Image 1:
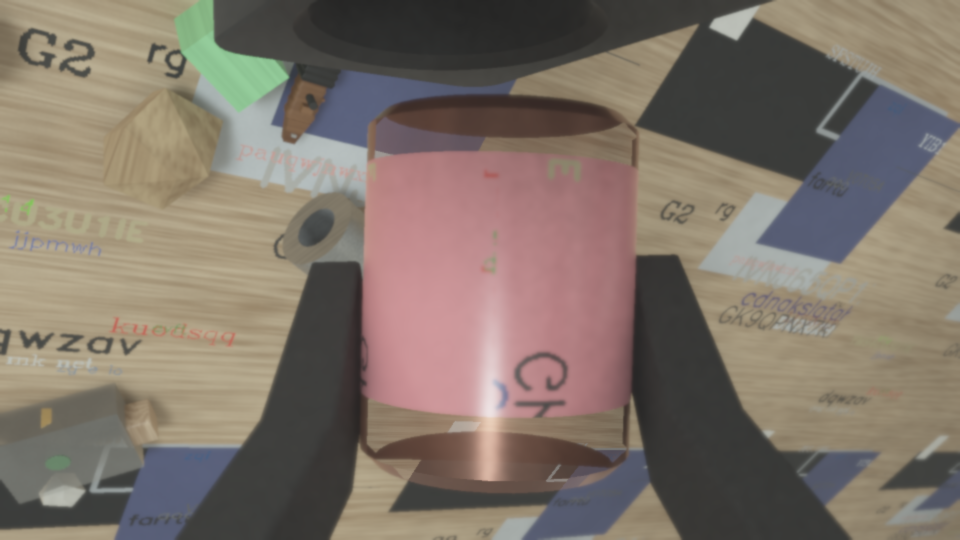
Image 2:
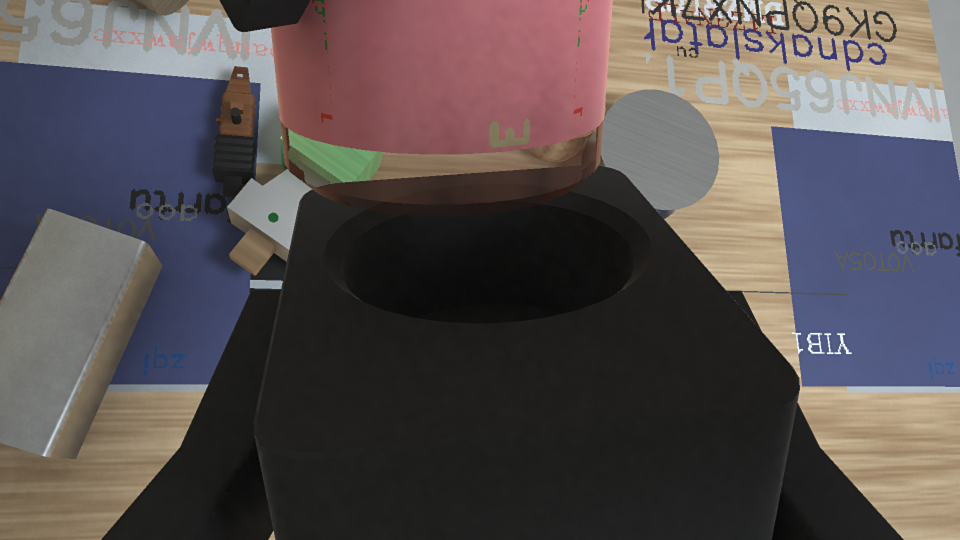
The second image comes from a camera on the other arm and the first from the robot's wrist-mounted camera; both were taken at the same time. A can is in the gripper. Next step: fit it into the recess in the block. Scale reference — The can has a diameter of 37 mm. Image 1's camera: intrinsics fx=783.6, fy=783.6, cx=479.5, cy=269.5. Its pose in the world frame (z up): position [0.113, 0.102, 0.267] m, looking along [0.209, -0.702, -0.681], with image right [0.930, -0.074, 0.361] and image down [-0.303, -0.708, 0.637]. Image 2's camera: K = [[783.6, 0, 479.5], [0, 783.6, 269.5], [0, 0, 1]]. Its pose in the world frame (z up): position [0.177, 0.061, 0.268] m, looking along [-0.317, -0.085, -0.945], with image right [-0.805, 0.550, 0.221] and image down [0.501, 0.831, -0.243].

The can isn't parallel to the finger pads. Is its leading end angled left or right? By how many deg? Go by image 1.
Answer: 3° right

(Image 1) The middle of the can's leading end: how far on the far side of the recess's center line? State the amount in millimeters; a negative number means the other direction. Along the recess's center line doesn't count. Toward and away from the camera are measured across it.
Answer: 0.0

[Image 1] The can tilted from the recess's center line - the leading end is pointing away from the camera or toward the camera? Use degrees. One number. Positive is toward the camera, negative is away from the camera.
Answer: 0
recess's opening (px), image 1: (451, 32)
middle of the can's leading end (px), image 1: (503, 119)
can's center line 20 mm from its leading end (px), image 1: (499, 263)
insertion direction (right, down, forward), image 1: [-0.02, -1.00, -0.01]
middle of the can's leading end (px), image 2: (444, 167)
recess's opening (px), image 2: (487, 240)
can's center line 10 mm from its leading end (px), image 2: (443, 83)
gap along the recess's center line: 12.0 mm
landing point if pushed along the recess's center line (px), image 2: (448, 257)
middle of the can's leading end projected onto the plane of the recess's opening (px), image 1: (501, 31)
